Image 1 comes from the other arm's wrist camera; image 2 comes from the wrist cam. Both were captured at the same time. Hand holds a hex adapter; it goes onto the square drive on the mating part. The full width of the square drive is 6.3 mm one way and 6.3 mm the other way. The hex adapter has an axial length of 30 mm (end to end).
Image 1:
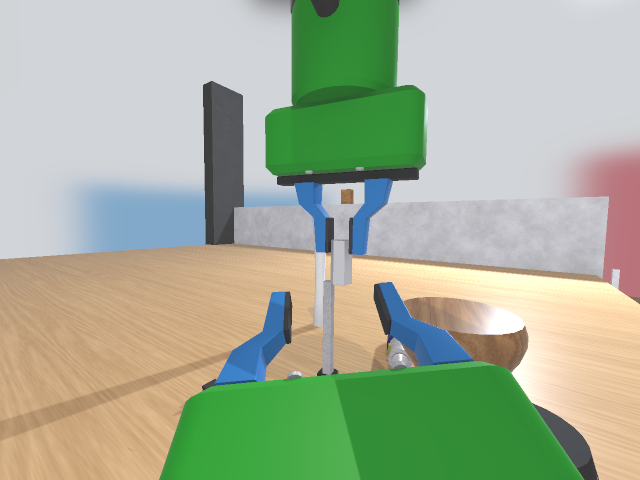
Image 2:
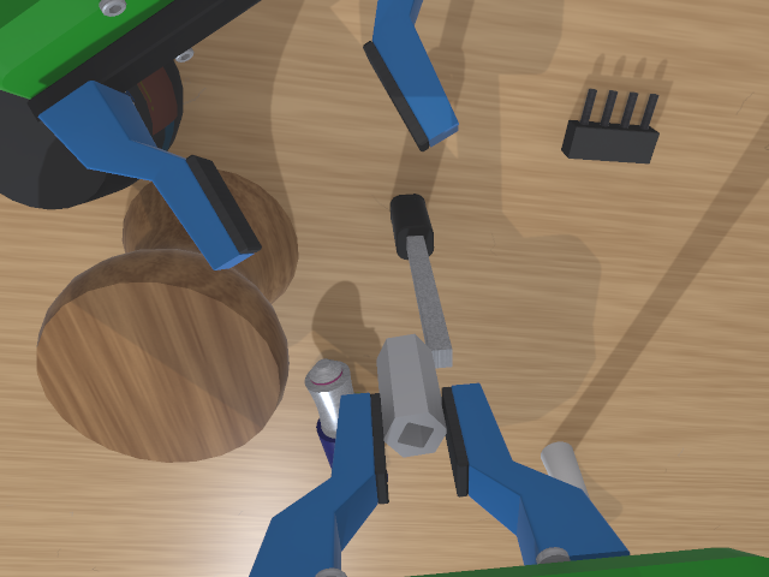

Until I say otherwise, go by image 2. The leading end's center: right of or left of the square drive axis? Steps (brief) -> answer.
Leading end at [403, 354], square drive at [441, 359]
Gap along the axis ≈ 0.2 mm
Pushed straight on, it lands at [403, 354]
Its miss has a component of 35.8 px left
Scale that way ≈ 3.65 px/mm
Offset = 35.8 / 3.65 = 9.8 mm
Final answer: Left

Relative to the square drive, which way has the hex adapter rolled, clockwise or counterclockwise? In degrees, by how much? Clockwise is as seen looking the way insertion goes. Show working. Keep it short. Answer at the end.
Across its leading end, its midline runs from [381, 348] to [426, 360]
Matched to the square drive, that would run from [379, 356] to [428, 352]
So it's rolled about 24° clockwise
Final answer: Clockwise, 24 degrees

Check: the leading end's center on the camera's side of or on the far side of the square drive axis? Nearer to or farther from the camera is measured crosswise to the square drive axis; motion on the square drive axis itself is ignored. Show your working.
Image 2: leading end at [403, 354], square drive at [441, 359]
Image 1: leading end at [341, 283], square drive at [329, 281]
Let g be the gap along the axis, d the offset away from image 2's camera, and s the offset to the right in image 2
s ≈ -9.8 mm
In image 2 it looks -3.3 mm out along the axis: 0.64 g + 0.77 d + 0.04 s = -3.3
In image 1 it looks -1.2 mm out along the axis: 0.98 g + 0.2 d + 0.06 s = -1.2
Solving: g = 0.2 mm, d = -3.9 mm
Final answer: Camera's side
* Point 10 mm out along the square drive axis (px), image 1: [329, 267]
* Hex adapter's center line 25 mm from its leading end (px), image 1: [341, 247]
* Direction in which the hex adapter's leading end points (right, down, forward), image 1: [-0.01, 1.00, 0.07]
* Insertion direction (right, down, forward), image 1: [-0.01, 1.00, 0.07]
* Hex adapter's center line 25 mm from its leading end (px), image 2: [413, 420]
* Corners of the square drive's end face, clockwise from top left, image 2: [429, 350], [452, 348], [452, 366], [429, 368]
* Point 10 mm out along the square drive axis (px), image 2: [446, 383]
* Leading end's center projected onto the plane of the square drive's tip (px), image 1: [341, 283]
